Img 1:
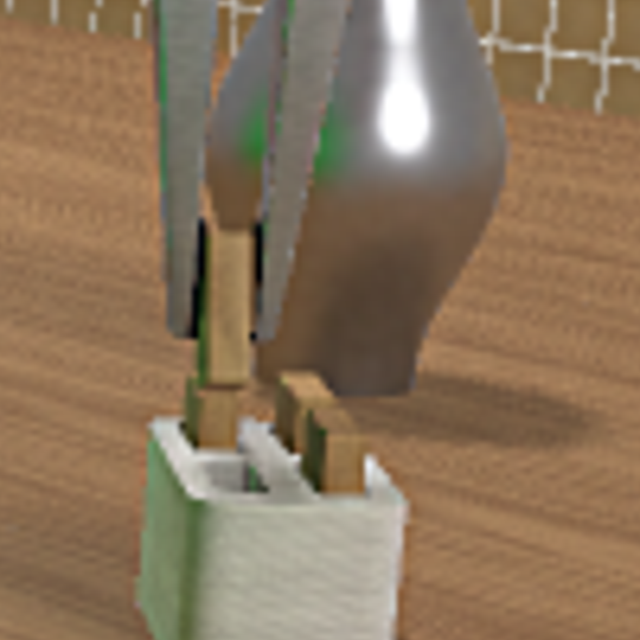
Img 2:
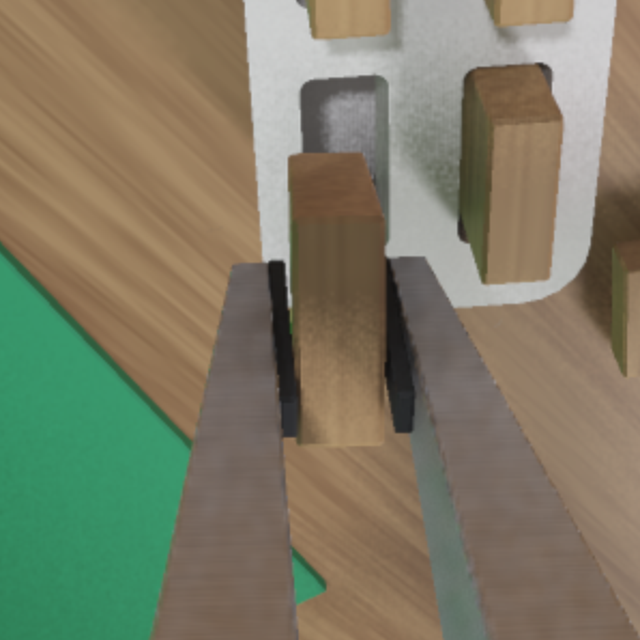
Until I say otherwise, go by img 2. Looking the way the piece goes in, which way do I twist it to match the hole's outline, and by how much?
Counterclockwise, 2.2°
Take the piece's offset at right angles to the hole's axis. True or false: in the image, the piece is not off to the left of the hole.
False
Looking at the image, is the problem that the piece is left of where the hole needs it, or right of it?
It's left of it.
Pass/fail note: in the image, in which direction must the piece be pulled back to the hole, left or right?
Right
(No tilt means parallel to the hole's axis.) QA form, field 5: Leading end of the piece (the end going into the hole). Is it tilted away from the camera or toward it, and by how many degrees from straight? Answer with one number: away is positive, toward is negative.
17.5°
